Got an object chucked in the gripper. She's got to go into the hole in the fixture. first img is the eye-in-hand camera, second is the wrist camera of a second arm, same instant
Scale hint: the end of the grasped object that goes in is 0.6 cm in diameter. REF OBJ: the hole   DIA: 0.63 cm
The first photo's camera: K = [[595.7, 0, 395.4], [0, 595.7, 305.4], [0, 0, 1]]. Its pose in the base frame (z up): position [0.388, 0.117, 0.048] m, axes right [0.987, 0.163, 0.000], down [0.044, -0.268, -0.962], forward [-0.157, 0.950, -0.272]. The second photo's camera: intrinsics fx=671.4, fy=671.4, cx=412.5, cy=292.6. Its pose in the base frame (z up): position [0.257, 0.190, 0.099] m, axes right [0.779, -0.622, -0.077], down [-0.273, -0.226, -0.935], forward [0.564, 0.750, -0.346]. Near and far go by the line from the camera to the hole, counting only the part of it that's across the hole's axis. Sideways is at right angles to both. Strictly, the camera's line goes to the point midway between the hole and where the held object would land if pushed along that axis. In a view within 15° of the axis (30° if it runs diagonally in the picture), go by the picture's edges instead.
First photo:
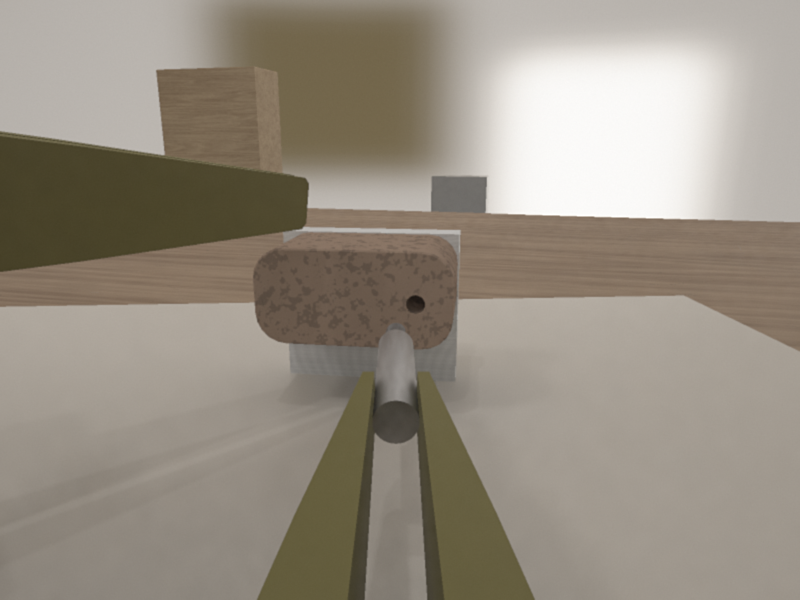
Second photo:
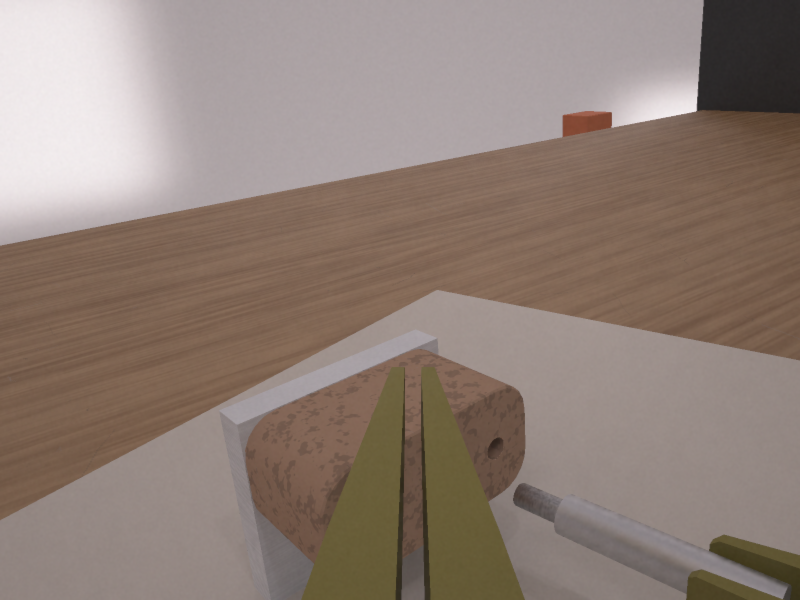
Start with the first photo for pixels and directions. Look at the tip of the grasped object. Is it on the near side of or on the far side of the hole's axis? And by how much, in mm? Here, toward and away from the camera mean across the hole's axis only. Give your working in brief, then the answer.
The first photo: tip at (395, 331), hole at (415, 304)
The second photo: tip at (519, 494), hole at (495, 448)
Let g be the gap along the axis, d the offset away from the first photo's camera, and s the offset to the right in the first photo
s ≈ -2.5 mm
In the first photo it looks 10.0 mm out along the axis: 0.29 g + 0.96 d + 0.02 s = 10.0
In the second photo it looks 10.1 mm out along the axis: 0.81 g + 0.22 d + 0.54 s = 10.1
Solving: g = 12.3 mm, d = 6.8 mm
=> 6.8 mm to the far side
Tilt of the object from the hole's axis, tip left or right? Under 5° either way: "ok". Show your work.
Tip at (395, 331)
50 mm back along its center line: (395, 400)
If it were straight, that would be at (366, 400)
The difference has a component of 27.2 px right
At about 4.41 px/mm, that's 27.2 / 4.41 = 6.2 mm
Its back end leans asin(6.2 / 50) = 7° that way, so its tip points left
=> Left
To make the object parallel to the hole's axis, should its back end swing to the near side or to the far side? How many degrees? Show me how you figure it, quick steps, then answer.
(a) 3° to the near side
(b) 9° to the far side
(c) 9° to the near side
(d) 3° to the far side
Tip at (395, 331)
50 mm back along its center line: (395, 400)
If it were straight, that would be at (366, 400)
The difference has a component of 9.5 px to the near side
At about 4.0 px/mm, that's 9.5 / 4.0 = 2.4 mm
Its back end leans asin(2.4 / 50) = 3° that way, so its tip points to the far side
=> d
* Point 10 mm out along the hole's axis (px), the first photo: (412, 313)
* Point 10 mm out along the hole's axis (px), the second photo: (524, 463)
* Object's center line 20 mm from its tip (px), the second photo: (592, 525)
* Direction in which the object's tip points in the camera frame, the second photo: [-0.74, -0.18, 0.65]
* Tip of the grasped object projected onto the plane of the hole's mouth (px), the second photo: (484, 473)
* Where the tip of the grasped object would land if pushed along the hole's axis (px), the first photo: (400, 320)
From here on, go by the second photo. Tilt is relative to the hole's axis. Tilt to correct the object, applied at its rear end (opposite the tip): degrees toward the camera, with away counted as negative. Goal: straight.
5°
